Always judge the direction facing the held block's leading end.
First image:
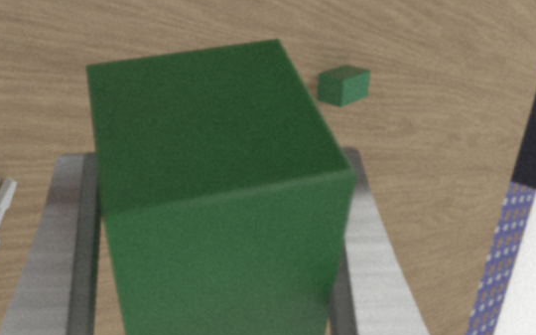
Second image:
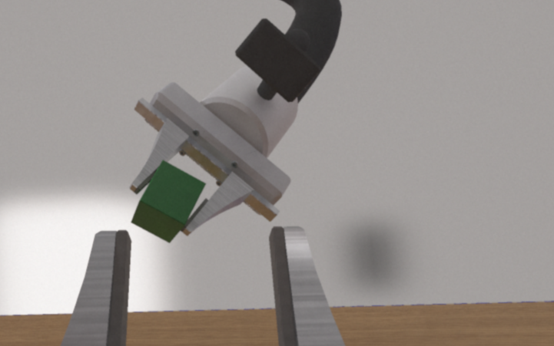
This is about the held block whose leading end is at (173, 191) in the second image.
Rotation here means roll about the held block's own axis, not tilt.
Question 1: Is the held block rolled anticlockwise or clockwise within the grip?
anticlockwise
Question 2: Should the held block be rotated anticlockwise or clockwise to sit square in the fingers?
clockwise
